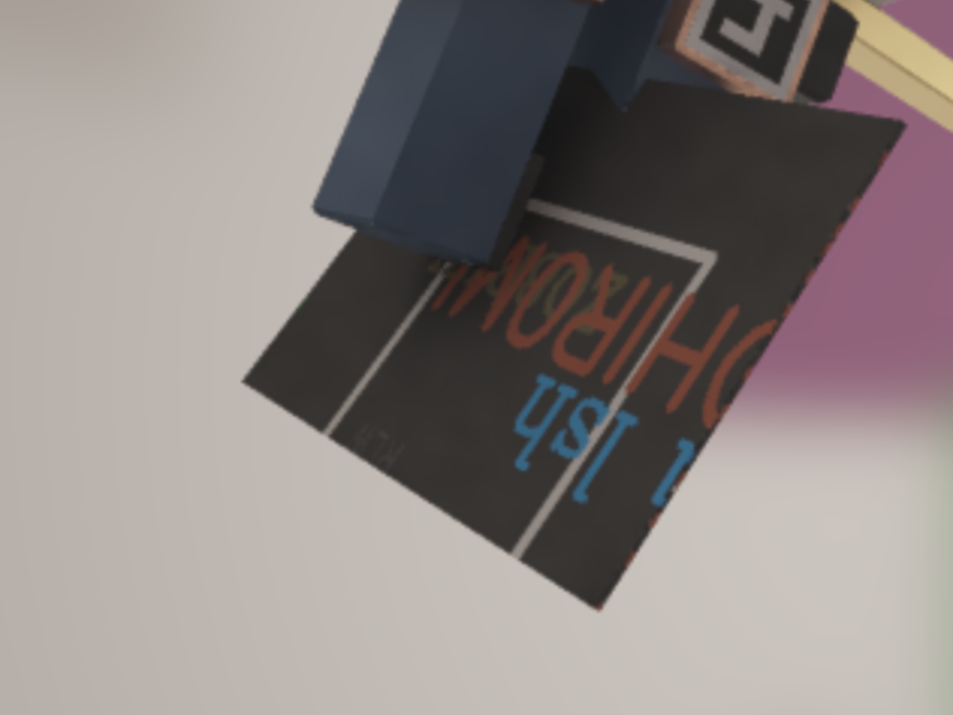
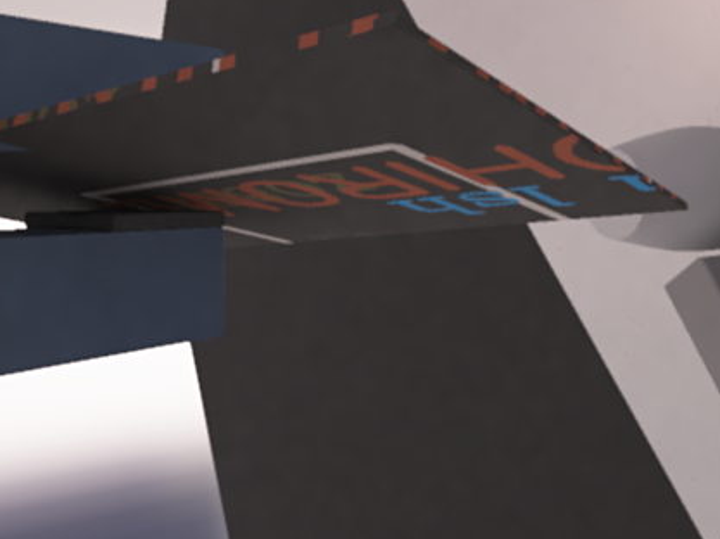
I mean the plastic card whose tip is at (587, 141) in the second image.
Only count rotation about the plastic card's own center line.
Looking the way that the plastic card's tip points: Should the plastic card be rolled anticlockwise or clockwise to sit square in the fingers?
Clockwise
